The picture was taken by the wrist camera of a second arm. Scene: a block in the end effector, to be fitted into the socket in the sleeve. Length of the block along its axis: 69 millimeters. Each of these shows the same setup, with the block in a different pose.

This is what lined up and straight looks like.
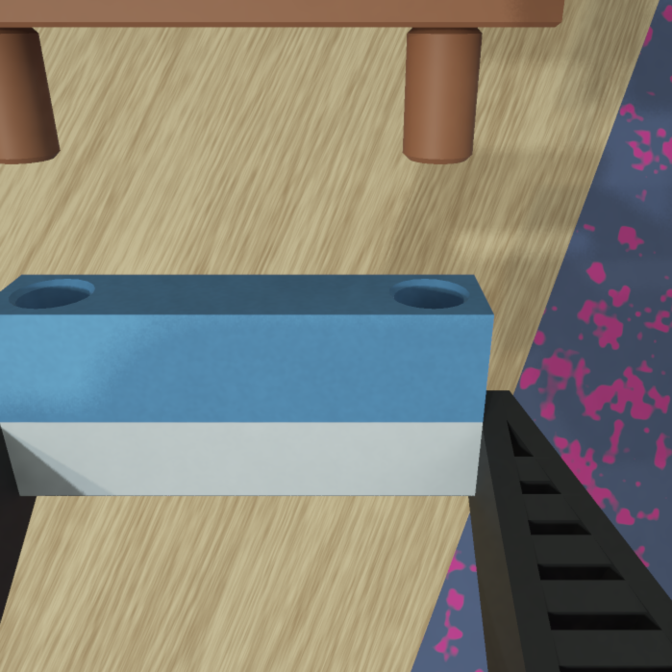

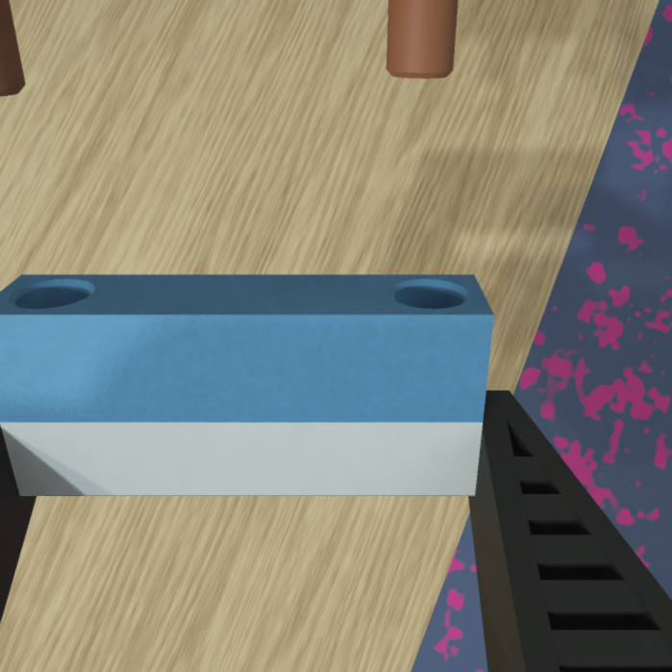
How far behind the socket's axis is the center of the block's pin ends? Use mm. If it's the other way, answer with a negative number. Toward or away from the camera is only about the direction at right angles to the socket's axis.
-3.2
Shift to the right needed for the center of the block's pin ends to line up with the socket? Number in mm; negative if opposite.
-0.6
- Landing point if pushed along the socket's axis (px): x=246, y=303

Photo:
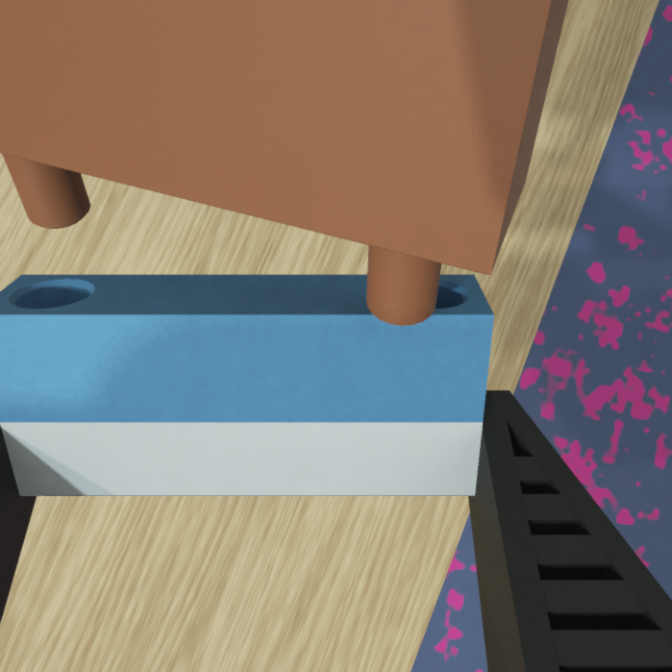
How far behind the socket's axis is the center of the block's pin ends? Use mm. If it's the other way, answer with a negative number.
1.2
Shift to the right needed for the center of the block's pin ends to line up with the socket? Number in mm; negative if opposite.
2.1
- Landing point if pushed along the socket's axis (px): x=222, y=290

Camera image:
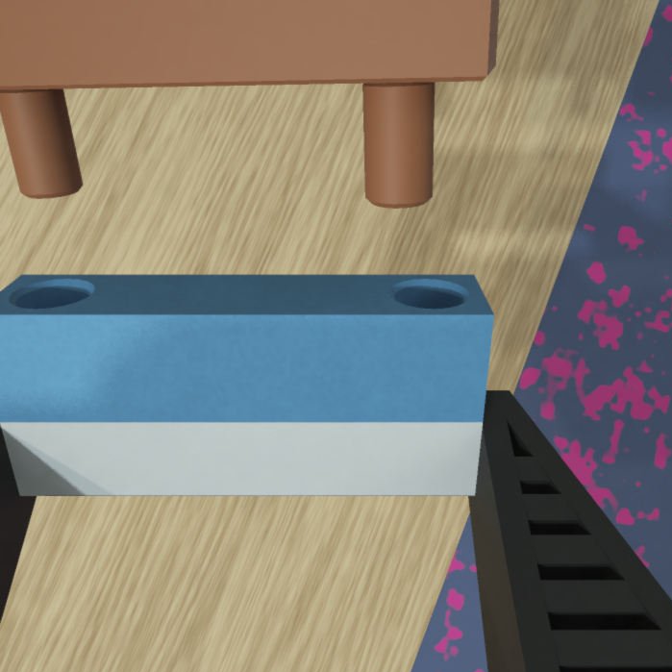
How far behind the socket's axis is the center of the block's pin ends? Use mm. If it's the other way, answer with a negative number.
5.9
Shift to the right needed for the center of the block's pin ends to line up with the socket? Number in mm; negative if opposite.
2.1
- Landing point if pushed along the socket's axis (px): x=221, y=276

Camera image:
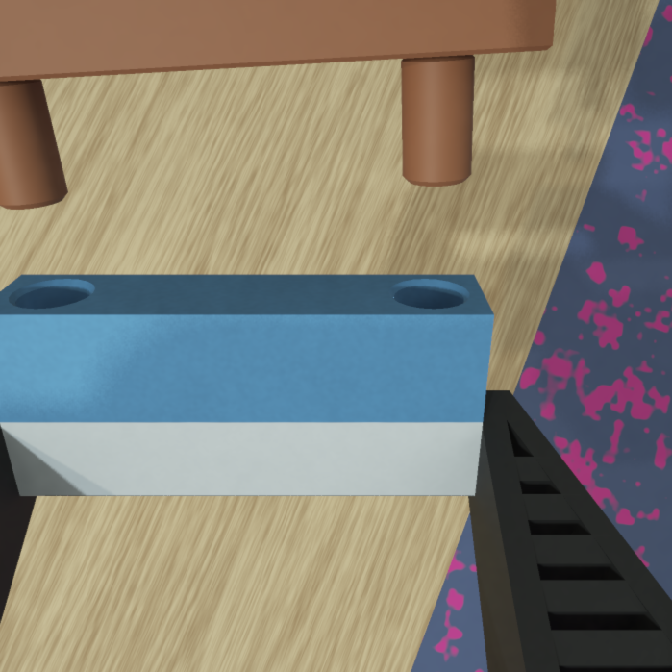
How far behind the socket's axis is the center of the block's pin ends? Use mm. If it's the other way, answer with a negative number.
0.0
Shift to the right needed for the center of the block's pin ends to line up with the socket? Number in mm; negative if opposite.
-0.2
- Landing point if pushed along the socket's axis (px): x=242, y=293

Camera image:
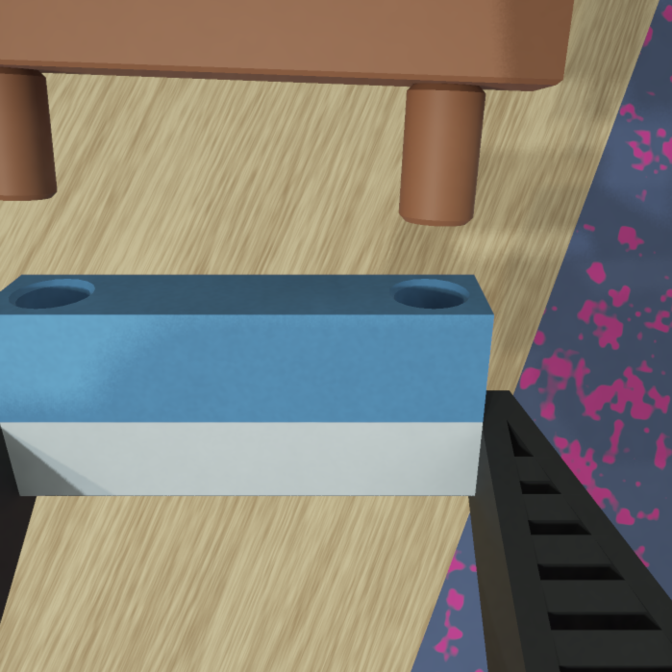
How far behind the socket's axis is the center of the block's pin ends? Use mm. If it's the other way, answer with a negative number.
-4.2
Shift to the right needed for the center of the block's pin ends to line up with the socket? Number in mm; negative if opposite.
1.4
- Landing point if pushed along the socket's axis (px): x=229, y=308

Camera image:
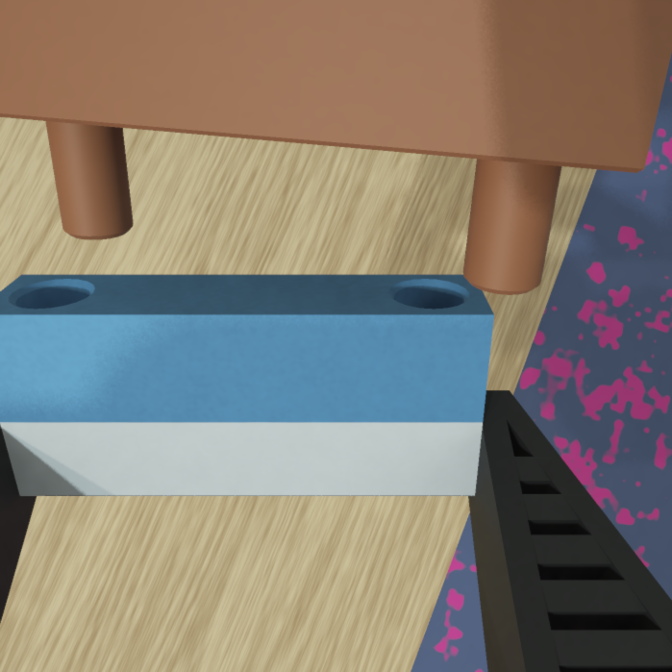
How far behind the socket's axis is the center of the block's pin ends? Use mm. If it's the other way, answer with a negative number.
-6.8
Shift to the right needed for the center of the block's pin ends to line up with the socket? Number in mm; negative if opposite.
-5.0
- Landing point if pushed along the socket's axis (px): x=288, y=314

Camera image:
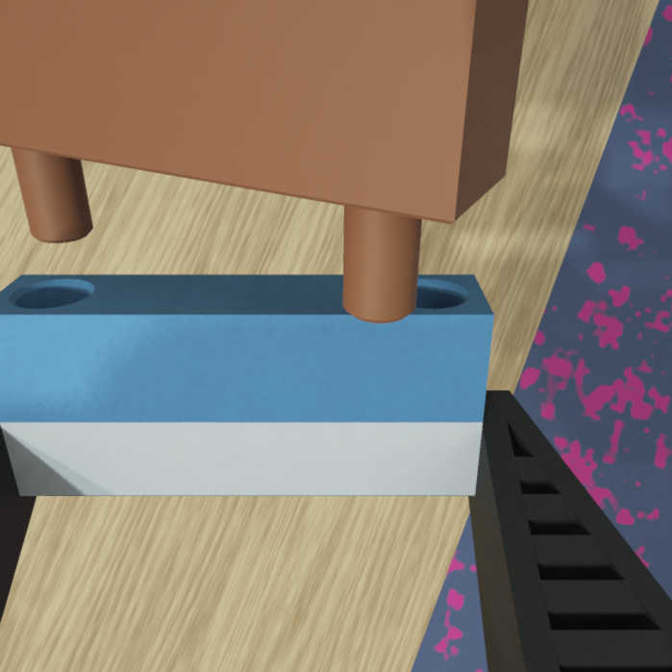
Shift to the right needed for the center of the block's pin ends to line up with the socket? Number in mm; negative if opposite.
3.9
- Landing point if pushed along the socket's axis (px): x=206, y=294
